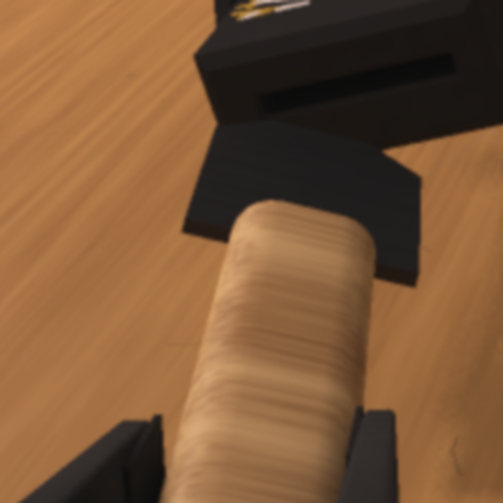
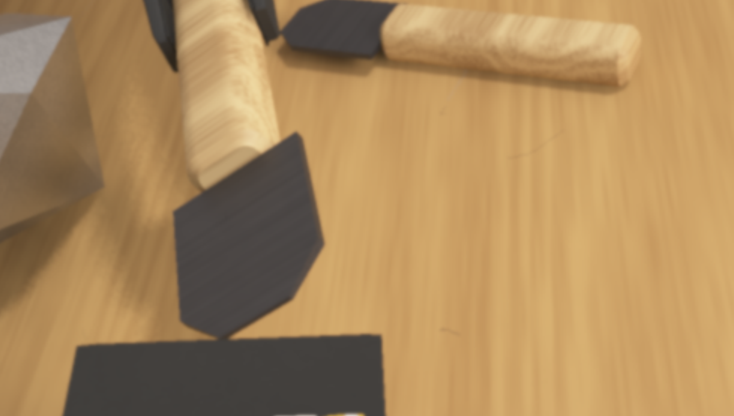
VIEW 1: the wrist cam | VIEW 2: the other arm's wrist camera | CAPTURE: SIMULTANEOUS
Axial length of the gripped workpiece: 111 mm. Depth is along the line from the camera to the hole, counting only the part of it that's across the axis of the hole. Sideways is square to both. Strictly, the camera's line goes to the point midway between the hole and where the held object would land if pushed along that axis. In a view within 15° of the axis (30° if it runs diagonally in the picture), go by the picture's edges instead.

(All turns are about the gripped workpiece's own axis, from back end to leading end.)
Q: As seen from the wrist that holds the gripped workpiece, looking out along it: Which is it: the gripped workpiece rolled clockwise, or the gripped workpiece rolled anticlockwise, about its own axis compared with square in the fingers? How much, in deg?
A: Clockwise, 17.6°
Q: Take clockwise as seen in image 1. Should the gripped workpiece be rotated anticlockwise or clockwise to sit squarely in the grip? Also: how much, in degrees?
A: Anticlockwise, 17.6°
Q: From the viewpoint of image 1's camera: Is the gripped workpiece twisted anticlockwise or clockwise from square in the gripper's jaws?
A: Clockwise
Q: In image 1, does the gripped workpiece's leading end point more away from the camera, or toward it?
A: Away
